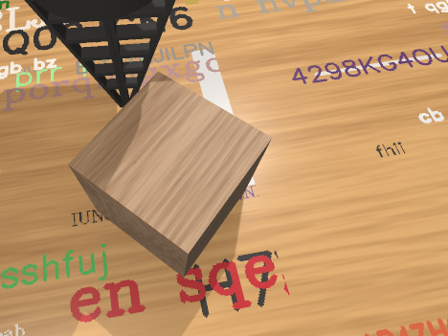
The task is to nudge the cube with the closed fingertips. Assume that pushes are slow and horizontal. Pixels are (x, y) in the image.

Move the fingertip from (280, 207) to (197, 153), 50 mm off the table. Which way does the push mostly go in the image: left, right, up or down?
left

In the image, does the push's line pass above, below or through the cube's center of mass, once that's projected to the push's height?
Above it

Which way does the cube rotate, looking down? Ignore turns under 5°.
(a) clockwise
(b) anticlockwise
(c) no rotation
b
